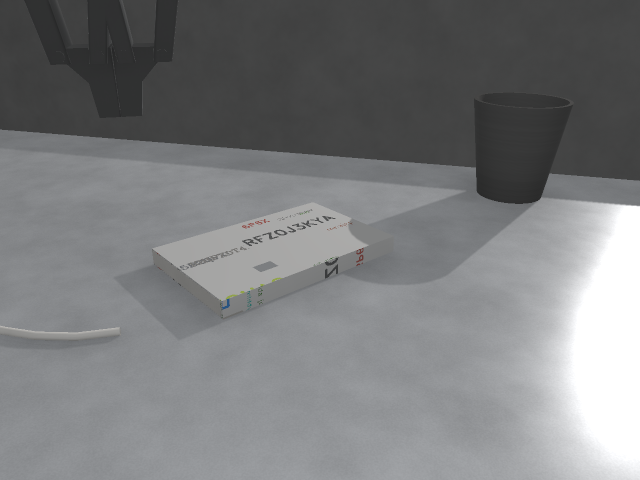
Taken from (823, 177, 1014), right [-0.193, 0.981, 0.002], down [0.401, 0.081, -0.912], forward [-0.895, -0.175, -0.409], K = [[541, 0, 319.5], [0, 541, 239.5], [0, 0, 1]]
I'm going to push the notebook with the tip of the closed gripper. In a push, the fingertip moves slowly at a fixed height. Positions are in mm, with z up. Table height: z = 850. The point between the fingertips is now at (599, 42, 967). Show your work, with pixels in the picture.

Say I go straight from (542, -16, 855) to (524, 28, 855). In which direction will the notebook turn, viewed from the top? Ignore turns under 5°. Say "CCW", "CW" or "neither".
Center of mass: (276, 249)
Path: (111, 265) to (187, 259)
Looking along the push, its line passes 2 mm right of the center of mass.
That leaves almost no lever to turn it.
Answer: neither
